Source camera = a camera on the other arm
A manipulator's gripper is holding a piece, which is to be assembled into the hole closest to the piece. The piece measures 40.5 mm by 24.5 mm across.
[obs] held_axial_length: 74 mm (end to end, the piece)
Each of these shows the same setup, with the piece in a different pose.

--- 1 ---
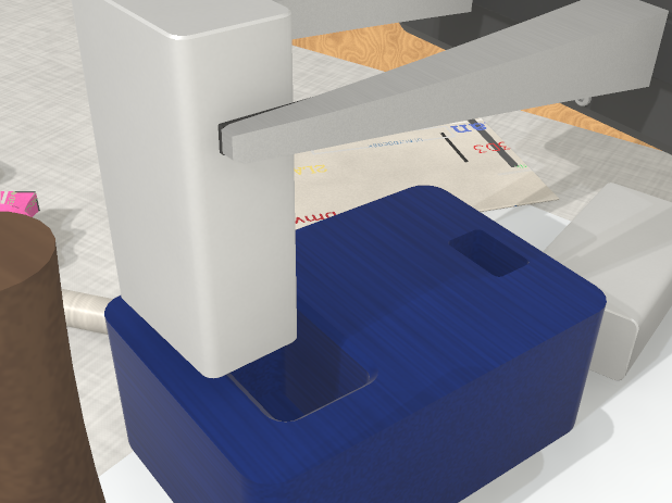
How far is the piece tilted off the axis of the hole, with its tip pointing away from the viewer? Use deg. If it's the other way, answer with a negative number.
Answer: -1
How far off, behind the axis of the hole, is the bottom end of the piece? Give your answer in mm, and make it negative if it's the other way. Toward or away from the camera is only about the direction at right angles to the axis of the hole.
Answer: +4
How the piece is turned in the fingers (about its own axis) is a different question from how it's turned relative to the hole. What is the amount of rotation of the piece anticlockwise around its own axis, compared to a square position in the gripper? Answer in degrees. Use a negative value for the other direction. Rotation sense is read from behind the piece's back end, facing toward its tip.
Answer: 0
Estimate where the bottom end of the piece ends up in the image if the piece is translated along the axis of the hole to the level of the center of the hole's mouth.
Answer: (209, 341)

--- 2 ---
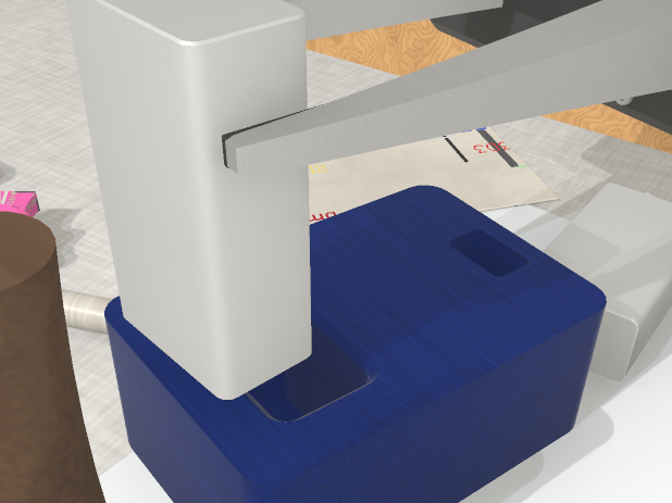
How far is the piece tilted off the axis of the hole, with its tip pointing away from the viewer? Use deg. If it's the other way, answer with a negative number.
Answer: -1
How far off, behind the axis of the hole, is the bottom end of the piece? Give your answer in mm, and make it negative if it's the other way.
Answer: -7
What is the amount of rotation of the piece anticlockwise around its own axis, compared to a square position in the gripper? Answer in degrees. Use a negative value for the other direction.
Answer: +5
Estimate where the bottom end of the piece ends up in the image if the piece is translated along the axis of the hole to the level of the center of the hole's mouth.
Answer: (219, 369)

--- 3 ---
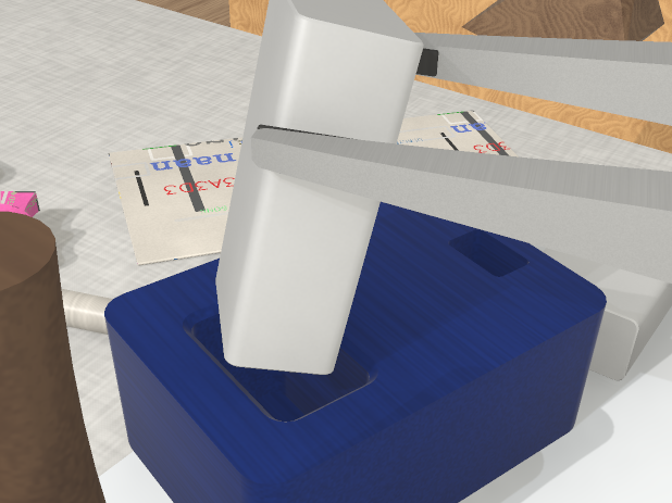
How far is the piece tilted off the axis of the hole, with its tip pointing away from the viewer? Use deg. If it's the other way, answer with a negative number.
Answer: -8
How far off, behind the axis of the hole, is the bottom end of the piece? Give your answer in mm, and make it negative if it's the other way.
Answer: +2
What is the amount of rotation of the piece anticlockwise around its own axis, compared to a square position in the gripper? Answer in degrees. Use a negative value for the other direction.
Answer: +23
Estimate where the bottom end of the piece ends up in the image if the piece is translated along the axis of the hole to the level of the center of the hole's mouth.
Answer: (271, 340)

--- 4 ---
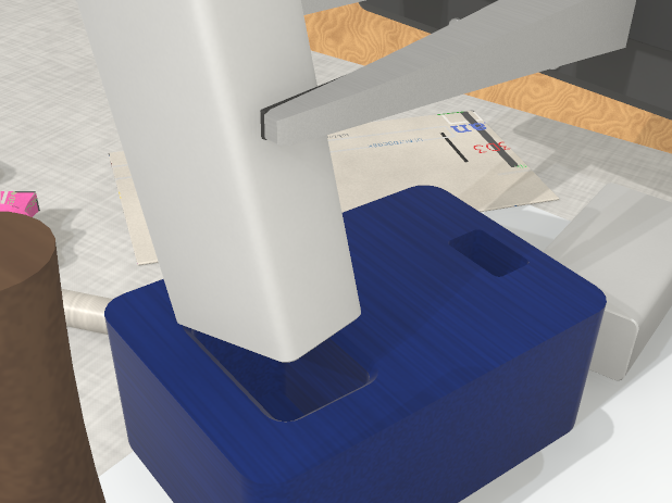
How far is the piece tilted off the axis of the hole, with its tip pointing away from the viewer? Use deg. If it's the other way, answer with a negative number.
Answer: -11
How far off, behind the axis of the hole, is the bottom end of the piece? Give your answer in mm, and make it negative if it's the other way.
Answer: -1
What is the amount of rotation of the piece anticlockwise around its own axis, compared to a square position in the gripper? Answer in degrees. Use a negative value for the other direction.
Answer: 0
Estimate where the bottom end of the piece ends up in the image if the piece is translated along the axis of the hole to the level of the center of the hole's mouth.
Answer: (268, 350)

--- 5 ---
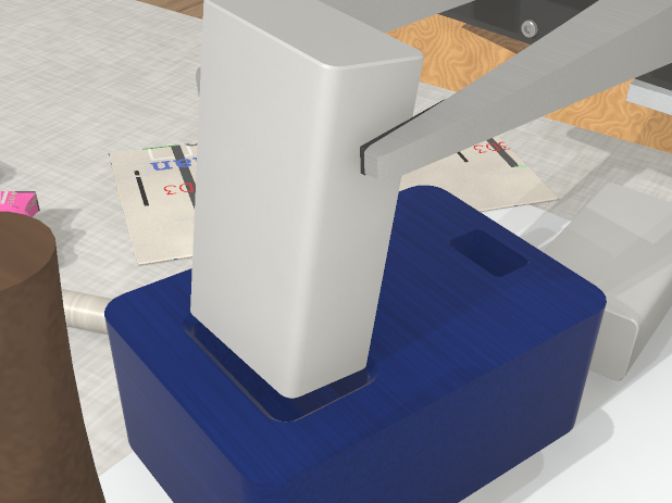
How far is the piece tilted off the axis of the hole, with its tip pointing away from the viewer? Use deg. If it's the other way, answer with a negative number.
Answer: -3
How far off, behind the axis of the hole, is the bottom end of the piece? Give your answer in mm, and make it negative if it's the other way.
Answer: +1
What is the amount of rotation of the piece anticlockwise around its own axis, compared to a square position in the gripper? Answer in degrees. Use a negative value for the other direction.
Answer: -6
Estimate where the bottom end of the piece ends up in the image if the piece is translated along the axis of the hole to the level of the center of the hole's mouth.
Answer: (277, 344)

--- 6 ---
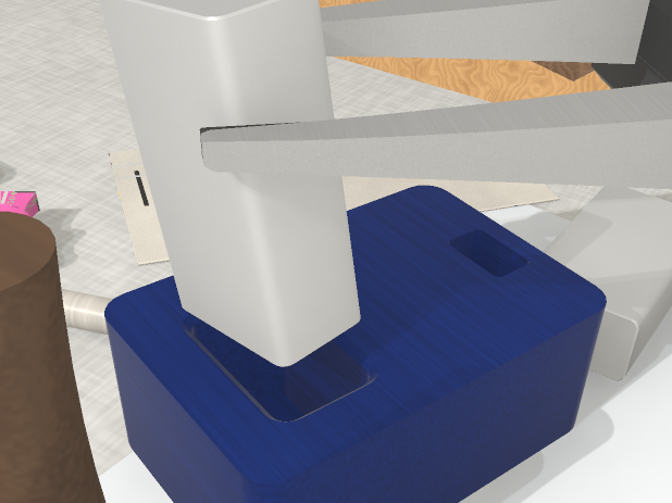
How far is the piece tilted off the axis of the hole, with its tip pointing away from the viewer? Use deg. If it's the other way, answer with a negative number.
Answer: -4
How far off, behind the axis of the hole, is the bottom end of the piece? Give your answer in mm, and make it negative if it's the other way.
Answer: +3
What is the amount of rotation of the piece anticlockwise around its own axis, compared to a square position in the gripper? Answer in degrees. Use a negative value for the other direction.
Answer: +32
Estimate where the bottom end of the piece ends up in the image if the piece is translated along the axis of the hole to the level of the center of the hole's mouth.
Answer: (270, 339)

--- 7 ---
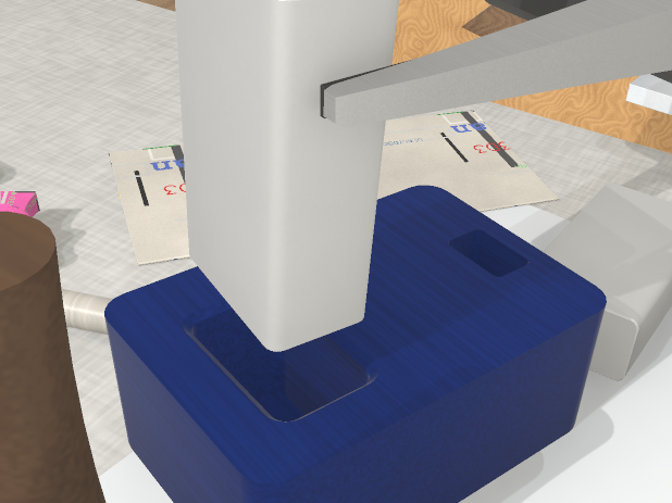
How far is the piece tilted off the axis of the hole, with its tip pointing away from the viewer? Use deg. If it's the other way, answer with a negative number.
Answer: +2
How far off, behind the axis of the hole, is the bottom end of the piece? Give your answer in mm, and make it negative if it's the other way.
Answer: 0
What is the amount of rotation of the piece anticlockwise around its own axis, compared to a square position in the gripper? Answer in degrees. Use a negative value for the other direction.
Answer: -4
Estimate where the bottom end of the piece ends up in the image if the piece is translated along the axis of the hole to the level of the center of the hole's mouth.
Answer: (276, 344)

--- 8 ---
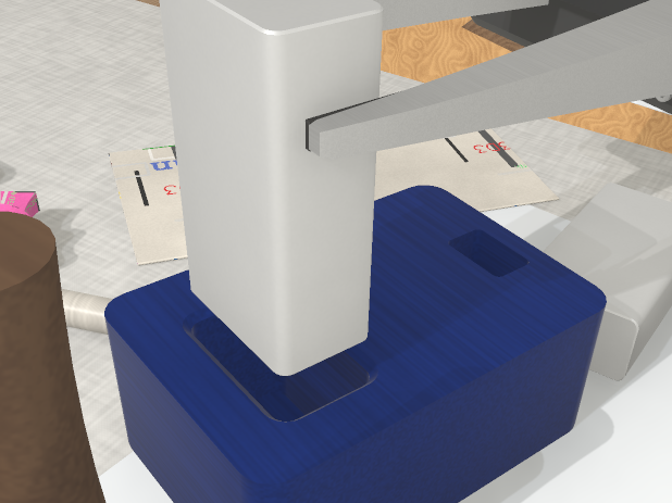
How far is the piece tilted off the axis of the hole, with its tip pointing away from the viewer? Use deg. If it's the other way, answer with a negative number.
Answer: 0
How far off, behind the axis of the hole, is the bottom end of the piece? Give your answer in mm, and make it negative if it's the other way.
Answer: 0
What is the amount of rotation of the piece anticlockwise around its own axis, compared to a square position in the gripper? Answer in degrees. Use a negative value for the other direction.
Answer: 0
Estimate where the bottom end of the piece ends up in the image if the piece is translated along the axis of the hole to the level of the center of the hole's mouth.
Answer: (278, 346)
